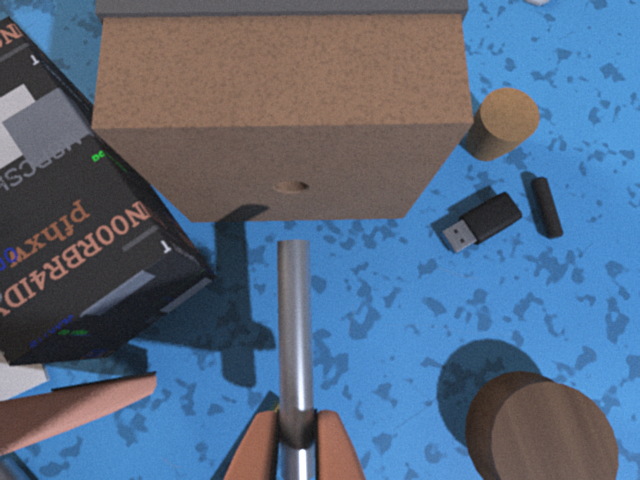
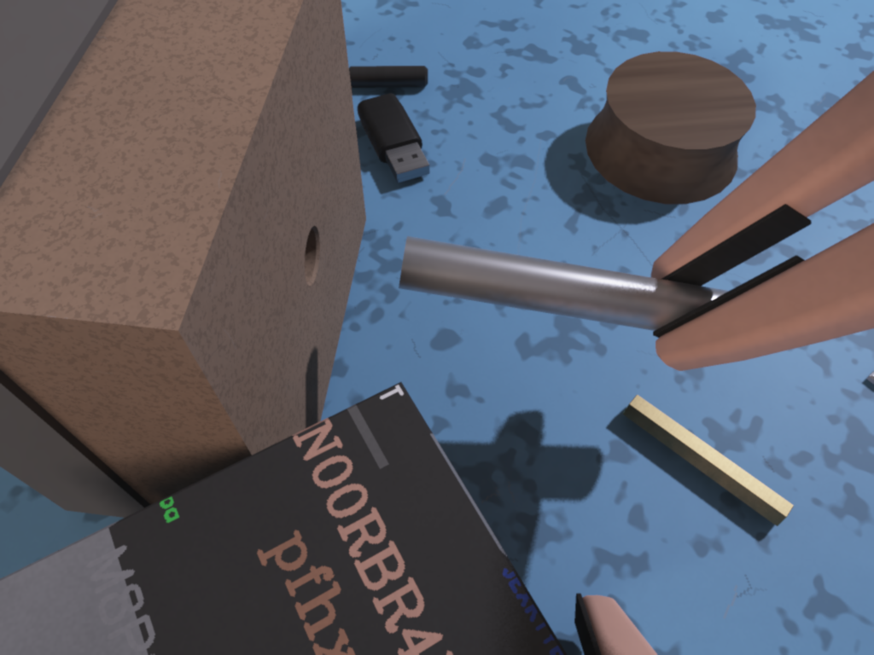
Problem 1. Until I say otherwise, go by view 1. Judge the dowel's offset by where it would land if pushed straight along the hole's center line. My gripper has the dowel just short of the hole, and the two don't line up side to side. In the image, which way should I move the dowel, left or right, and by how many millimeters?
Left, 0.7 mm
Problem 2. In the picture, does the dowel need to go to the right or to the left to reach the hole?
It needs to go to the left.
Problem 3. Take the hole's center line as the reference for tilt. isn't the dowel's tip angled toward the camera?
yes
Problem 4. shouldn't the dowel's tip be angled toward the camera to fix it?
no
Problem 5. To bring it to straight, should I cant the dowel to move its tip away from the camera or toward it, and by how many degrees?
Tip away from the camera, 7°
